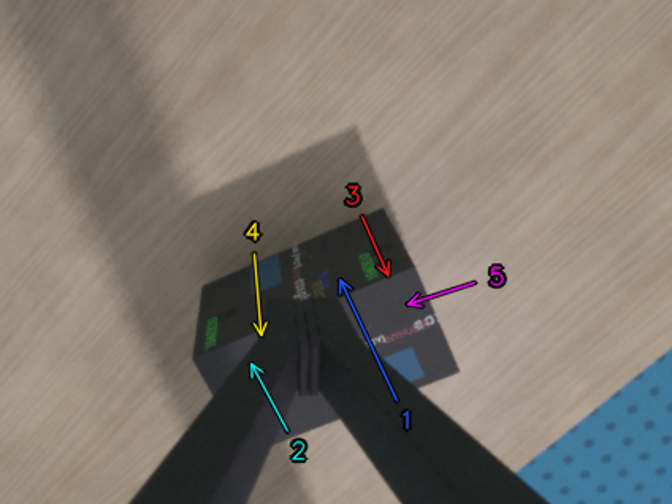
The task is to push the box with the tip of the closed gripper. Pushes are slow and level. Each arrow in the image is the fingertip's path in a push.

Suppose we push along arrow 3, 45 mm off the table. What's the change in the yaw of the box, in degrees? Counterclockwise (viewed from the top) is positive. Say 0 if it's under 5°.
-18
